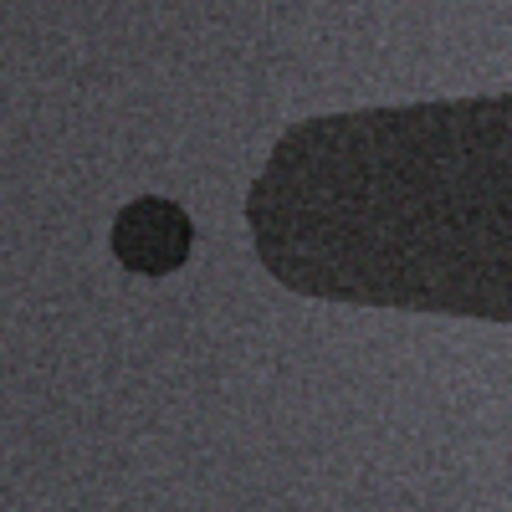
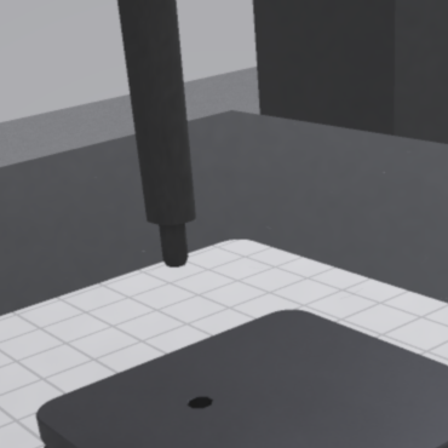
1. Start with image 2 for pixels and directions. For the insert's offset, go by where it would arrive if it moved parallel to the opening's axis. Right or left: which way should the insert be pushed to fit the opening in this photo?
It should be pushed to the right.

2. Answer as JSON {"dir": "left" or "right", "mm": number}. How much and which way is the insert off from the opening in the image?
{"dir": "left", "mm": 1.5}

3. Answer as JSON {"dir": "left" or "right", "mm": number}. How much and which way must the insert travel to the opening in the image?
{"dir": "right", "mm": 1.5}

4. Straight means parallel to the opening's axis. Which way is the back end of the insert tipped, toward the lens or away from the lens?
Away from the lens

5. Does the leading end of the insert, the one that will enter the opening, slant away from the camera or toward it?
toward

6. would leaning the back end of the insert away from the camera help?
no

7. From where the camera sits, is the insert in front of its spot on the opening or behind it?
behind
